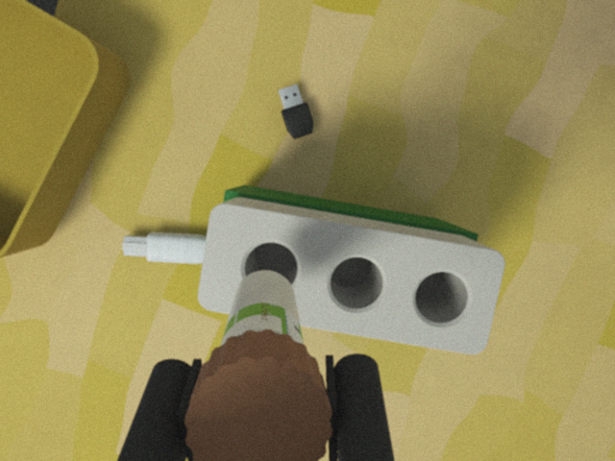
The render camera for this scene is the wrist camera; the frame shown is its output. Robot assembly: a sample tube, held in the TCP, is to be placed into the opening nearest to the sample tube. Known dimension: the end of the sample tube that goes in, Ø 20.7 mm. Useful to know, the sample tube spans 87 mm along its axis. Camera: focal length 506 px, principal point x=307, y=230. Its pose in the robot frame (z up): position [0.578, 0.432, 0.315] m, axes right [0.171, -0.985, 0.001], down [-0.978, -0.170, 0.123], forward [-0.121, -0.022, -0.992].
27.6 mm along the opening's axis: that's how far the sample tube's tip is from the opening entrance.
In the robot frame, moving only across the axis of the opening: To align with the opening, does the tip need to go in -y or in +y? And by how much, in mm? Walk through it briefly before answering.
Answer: Move right ≈ 0.1 mm, along [0.17, -0.99, 0.00]
Move down in the image ≈ -4.9 mm, along [-0.99, -0.17, 0.00]
y: 0.1 × -0.99 + -4.9 × -0.17 = 0.7 mm
Final answer: +y, 0.7 mm
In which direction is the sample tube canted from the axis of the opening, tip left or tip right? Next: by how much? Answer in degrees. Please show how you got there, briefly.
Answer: Tip at x=264, y=299
50 mm back along its center line: x=262, y=351
If it were straight, that would be at x=248, y=351
The difference has a component of 14.4 px right
At about 4.04 px/mm, that's 14.4 / 4.04 = 3.6 mm
Its back end leans asin(3.6 / 50) = 4° that way, so its tip points left
Final answer: Left, 4°
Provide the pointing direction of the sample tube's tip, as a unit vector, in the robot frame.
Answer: [-0.01, 0.07, -1.00]
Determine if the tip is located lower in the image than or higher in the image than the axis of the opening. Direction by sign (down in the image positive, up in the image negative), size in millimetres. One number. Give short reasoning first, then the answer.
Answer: Tip at x=264, y=299, opening at x=270, y=269
Gap along the axis ≈ 27.6 mm
Pushed straight in, it lands at x=270, y=281
Its miss has a component of 12.0 px down in the image
Scale that way ≈ 2.46 px/mm
Offset = 12.0 / 2.46 = 4.9 mm
Final answer: 4.9
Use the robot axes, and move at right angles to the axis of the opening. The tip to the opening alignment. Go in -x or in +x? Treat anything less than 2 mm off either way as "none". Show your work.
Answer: Move right ≈ 0.1 mm, along [0.17, -0.99, 0.00]
Move down in the image ≈ -4.9 mm, along [-0.99, -0.17, 0.00]
x: 0.1 × 0.17 + -4.9 × -0.99 = 4.9 mm
Final answer: +x
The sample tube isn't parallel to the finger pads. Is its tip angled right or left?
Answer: Left
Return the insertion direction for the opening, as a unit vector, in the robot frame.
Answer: [0.00, 0.00, -1.00]
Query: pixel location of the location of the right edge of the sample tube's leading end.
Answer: x=291, y=298
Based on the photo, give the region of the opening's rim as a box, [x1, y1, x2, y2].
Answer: [244, 243, 297, 295]
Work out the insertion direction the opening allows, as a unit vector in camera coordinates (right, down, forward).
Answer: [0.00, -0.12, 0.99]
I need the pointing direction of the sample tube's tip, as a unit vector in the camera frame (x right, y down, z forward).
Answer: [-0.07, -0.12, 0.99]
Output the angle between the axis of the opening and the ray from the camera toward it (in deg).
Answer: 12°
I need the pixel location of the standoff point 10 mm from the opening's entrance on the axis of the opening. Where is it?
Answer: x=269, y=274
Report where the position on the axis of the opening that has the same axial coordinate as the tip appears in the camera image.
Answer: x=265, y=285
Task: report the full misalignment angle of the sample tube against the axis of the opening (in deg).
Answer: 4°
